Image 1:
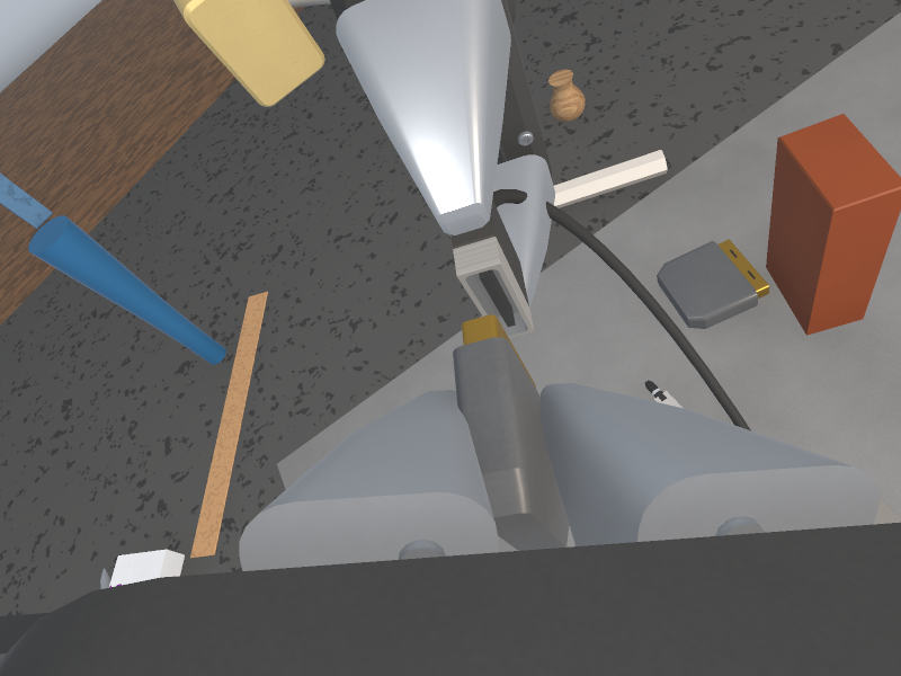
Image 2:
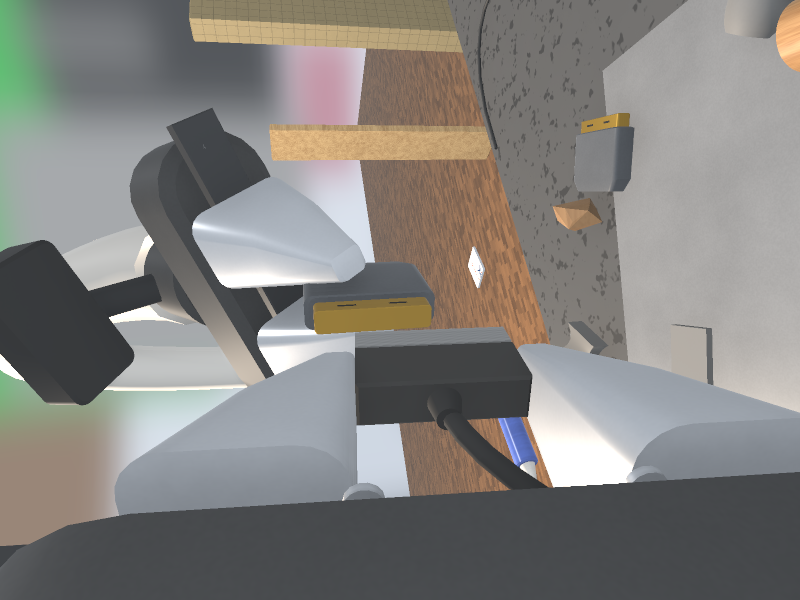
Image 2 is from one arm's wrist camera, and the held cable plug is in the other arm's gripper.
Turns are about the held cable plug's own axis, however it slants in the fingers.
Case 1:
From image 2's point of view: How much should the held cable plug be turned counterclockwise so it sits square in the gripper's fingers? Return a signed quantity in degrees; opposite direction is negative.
+22
